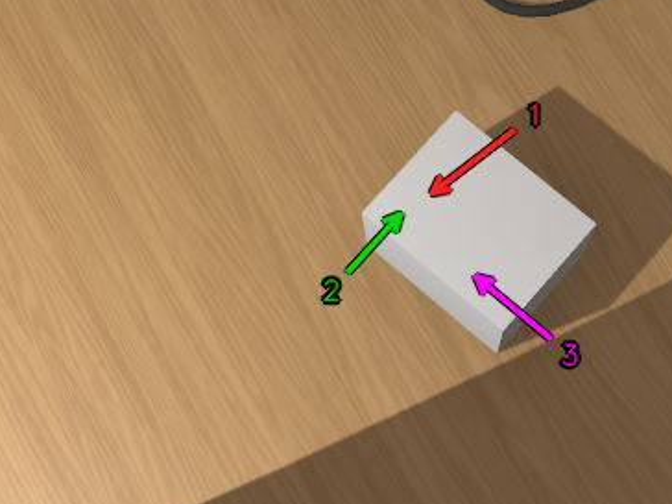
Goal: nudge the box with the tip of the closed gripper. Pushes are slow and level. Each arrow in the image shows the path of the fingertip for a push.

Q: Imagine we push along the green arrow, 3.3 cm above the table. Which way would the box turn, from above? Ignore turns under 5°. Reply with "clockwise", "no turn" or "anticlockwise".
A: clockwise
